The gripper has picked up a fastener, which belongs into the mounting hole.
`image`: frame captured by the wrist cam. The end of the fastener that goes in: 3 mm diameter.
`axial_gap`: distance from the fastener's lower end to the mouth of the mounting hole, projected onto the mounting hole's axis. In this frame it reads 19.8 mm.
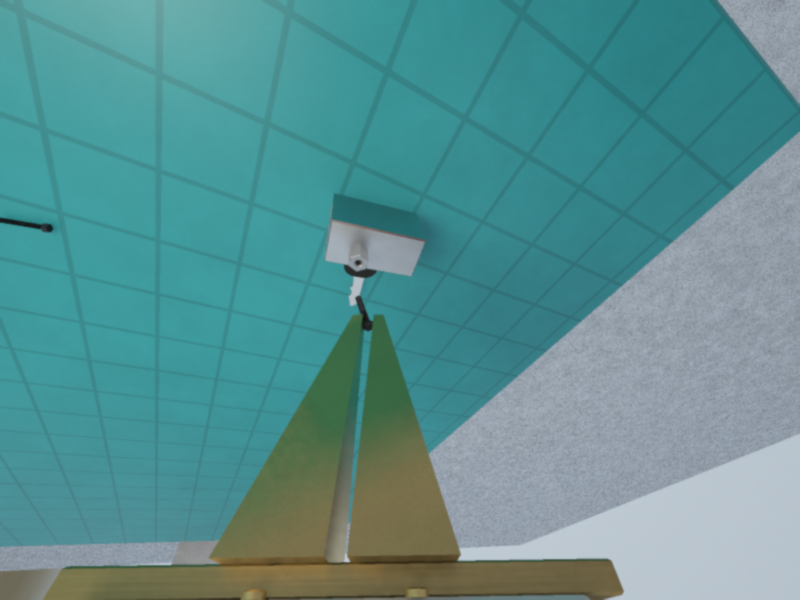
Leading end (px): (357, 297)
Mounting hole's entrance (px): (358, 263)
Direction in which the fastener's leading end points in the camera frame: [-0.34, -0.63, 0.70]
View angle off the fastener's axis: 42°
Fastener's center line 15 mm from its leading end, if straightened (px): (358, 319)
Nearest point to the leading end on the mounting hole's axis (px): (359, 287)
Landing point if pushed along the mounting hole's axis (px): (357, 273)

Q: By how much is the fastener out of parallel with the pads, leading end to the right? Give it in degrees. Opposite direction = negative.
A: -19

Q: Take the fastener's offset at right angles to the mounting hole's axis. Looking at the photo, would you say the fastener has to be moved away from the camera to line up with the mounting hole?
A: No

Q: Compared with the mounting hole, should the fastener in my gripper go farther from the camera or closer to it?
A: It should go closer to the camera.

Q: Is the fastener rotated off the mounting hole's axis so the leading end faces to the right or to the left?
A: Left

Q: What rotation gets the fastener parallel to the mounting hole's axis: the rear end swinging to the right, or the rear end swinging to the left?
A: Left
